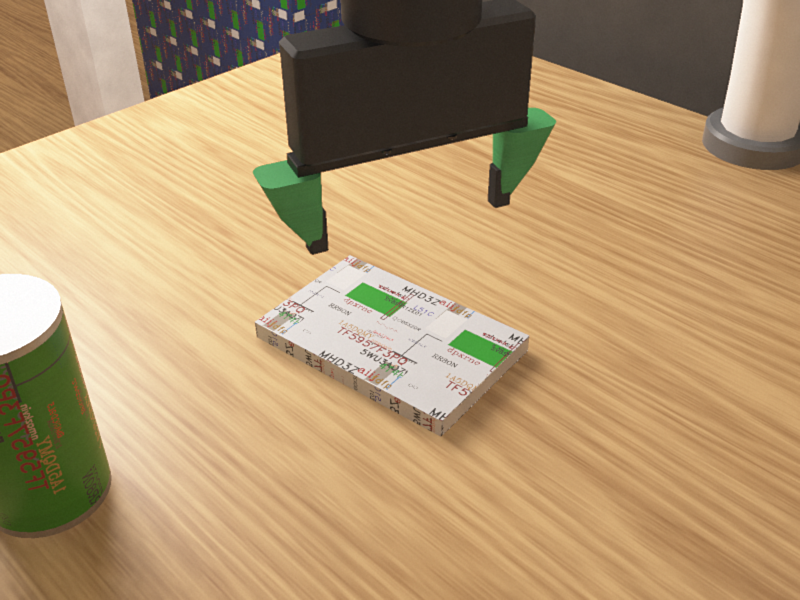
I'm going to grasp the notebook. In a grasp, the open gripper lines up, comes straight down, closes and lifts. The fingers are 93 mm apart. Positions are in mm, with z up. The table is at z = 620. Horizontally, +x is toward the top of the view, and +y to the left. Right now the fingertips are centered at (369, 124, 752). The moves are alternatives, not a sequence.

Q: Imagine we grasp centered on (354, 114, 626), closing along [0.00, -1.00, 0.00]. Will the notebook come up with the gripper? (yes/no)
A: no

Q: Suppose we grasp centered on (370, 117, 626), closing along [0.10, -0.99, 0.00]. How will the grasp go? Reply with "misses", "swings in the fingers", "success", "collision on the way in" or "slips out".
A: slips out

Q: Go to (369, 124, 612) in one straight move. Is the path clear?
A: No
